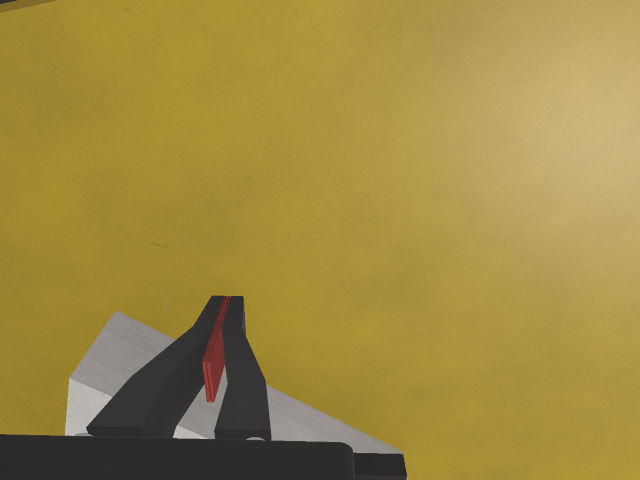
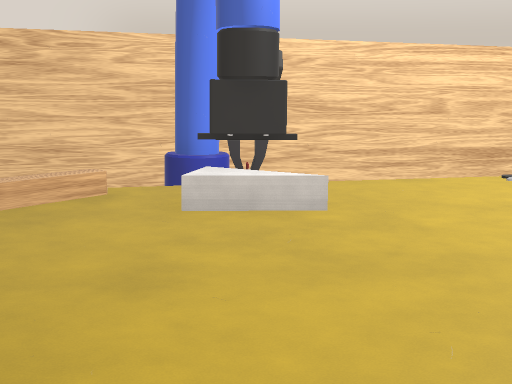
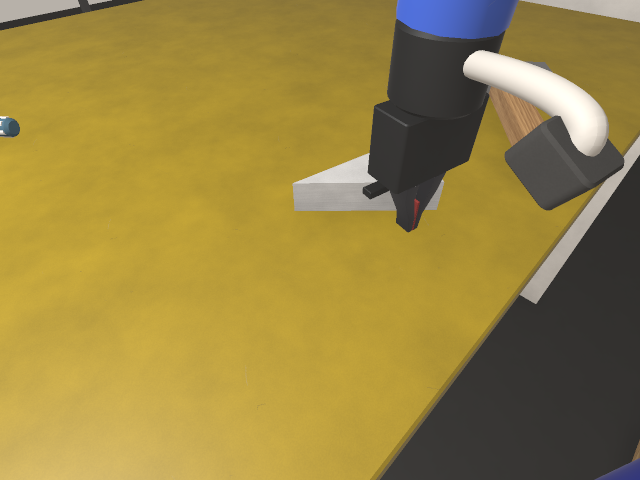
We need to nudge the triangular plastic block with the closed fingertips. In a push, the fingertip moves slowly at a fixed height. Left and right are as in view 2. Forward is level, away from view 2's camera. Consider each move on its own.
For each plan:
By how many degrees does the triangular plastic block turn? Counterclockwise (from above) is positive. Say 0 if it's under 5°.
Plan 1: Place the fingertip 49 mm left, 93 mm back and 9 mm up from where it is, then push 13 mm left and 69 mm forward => -48
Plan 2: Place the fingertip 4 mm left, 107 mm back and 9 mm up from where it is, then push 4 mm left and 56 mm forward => 0
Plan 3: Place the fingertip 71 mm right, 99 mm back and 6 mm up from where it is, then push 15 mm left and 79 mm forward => 40
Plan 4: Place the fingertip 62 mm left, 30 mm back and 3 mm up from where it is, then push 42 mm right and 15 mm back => 0
